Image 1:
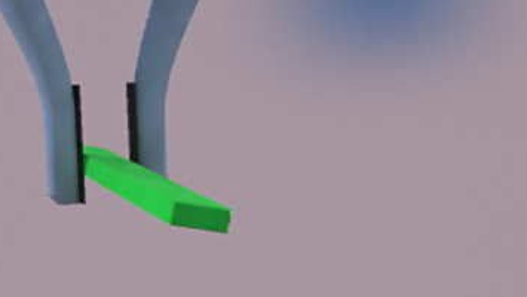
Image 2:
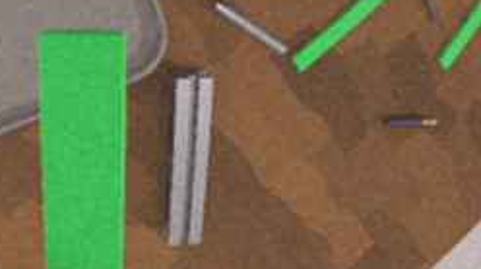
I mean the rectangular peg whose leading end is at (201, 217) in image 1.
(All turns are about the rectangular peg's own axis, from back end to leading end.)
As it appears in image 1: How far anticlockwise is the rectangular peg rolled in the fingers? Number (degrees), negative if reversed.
-13
